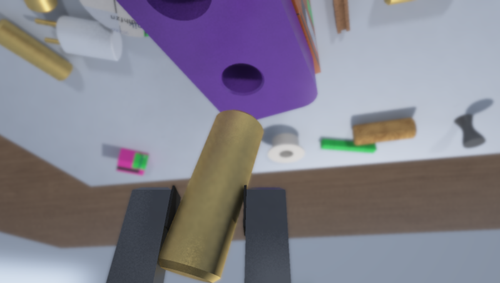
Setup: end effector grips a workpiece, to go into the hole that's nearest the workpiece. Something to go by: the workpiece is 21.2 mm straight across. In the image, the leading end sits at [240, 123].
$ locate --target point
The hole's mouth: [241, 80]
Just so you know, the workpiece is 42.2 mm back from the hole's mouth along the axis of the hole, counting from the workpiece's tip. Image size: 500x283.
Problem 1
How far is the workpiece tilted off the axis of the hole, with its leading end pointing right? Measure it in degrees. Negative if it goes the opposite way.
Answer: 14

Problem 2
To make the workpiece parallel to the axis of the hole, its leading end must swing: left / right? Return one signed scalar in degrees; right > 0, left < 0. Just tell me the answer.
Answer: -14

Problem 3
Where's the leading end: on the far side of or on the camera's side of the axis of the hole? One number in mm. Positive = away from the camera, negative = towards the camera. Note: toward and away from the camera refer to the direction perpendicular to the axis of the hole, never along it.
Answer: -18.2

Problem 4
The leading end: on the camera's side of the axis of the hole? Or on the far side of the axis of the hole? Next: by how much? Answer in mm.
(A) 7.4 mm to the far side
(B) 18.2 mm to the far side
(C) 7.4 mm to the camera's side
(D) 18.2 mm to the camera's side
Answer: D
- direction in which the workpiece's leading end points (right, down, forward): [0.25, -0.83, 0.50]
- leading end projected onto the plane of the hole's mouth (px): [243, 54]
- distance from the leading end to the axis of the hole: 18.2 mm
